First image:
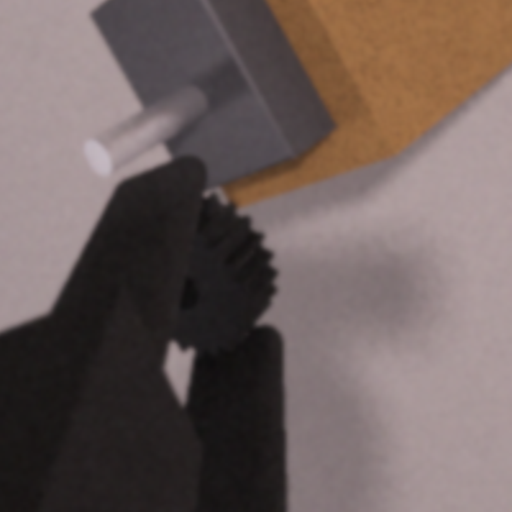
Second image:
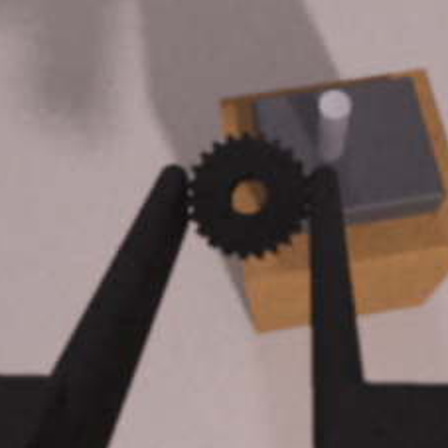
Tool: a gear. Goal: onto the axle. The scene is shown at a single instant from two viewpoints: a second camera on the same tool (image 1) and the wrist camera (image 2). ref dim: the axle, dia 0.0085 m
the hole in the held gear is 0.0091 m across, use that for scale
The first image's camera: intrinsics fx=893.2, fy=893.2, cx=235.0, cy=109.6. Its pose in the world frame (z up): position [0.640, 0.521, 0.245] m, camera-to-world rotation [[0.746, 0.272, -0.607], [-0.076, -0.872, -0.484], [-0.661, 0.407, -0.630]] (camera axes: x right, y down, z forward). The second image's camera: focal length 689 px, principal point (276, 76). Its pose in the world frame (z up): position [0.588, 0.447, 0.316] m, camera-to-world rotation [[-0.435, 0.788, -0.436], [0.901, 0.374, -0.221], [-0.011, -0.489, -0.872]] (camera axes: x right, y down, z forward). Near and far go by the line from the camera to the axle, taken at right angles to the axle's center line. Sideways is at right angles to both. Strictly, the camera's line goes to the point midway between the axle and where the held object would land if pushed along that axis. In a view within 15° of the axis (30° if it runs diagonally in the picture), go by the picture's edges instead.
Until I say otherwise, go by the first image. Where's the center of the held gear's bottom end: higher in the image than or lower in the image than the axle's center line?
lower

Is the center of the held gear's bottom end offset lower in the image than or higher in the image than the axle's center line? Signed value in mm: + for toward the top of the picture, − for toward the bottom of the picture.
-29

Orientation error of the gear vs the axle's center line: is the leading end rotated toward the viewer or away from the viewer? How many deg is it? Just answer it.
11° away

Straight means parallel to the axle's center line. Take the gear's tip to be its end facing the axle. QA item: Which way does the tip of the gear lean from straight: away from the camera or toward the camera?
The tip leans 11° away from the camera.
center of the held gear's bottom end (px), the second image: (250, 199)
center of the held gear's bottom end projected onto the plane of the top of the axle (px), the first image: (221, 247)
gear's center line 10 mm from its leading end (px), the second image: (247, 194)

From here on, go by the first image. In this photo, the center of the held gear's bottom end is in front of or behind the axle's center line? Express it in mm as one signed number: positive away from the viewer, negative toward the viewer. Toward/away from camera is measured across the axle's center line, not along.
-21
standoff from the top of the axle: 3 mm
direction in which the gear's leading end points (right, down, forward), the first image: [0.50, -0.39, 0.77]
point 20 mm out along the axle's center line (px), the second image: (339, 67)
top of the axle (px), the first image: (97, 158)
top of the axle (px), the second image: (334, 104)
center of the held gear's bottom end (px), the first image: (210, 255)
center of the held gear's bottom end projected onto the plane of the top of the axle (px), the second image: (251, 203)
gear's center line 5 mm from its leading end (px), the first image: (196, 269)
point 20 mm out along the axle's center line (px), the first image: (21, 202)

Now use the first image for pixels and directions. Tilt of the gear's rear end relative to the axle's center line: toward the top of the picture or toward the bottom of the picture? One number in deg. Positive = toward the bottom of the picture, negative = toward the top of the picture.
5
